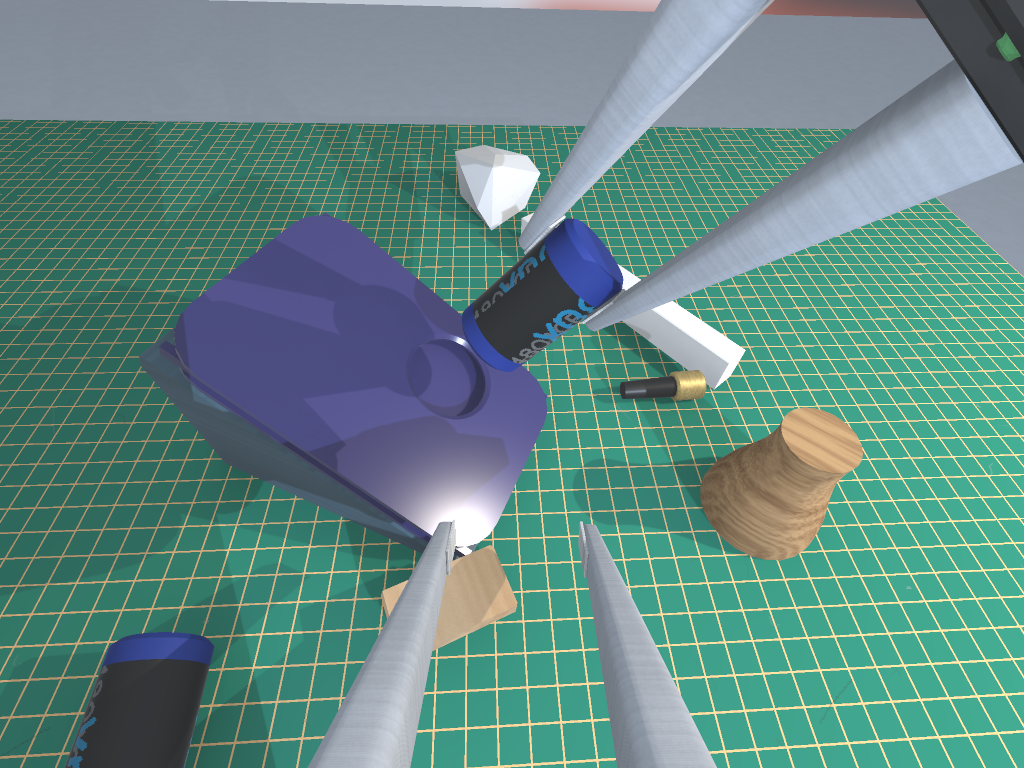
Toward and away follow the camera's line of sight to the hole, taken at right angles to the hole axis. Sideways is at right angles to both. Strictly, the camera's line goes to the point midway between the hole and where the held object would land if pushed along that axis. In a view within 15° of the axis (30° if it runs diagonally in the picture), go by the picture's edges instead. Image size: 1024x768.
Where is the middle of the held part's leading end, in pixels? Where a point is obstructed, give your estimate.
[488, 341]
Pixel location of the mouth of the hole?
[450, 375]
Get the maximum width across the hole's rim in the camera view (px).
84 px
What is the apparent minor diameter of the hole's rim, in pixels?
69 px
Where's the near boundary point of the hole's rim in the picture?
[422, 399]
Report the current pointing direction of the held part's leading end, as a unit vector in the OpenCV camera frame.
[-0.71, 0.51, 0.49]
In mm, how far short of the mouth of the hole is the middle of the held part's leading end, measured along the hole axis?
34.2 mm
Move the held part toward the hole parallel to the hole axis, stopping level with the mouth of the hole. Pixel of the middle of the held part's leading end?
[451, 373]
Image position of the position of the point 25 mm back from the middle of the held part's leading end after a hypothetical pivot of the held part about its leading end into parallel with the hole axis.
[522, 312]
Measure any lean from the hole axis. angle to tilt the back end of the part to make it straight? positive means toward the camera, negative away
+21.7°
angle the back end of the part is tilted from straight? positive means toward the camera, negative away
-21.7°
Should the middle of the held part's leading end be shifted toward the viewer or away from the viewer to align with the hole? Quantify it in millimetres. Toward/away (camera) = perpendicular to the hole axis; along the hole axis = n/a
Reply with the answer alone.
Toward, 1.0 mm
